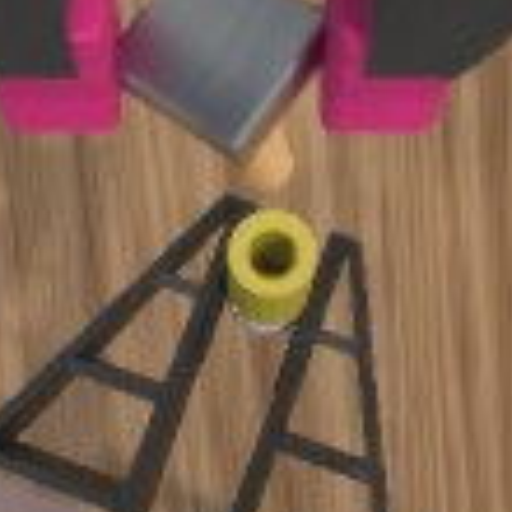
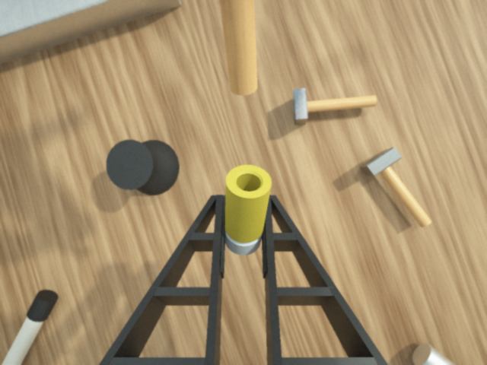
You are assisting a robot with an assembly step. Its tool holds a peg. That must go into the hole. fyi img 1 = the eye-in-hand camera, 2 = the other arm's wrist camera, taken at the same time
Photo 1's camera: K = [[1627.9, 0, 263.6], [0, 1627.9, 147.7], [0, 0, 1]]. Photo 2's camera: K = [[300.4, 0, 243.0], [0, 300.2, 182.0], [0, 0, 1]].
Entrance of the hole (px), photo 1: (272, 253)
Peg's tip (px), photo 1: (268, 165)
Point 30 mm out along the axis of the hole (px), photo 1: (280, 174)
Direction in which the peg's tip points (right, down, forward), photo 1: [0.12, 0.29, 0.95]
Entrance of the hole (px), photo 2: (248, 180)
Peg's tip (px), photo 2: (243, 87)
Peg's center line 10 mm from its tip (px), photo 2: (238, 27)
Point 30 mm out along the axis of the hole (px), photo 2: (263, 32)
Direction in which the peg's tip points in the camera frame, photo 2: [0.07, 0.64, 0.76]
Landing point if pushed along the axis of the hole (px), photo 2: (238, 168)
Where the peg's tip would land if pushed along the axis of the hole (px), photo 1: (264, 217)

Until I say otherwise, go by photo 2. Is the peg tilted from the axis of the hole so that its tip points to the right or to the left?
Right

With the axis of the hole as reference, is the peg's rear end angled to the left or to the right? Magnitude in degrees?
7° left

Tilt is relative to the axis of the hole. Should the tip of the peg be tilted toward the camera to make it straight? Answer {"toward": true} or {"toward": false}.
{"toward": true}

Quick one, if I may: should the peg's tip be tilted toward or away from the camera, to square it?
Toward

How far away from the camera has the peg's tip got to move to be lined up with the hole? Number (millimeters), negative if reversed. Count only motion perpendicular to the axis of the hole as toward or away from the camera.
-3.3

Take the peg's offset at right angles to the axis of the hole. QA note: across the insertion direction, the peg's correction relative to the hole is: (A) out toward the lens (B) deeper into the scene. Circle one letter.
A

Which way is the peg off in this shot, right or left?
It's off to the left.

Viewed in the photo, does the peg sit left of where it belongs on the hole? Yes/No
Yes

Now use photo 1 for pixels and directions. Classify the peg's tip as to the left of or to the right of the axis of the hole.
Left
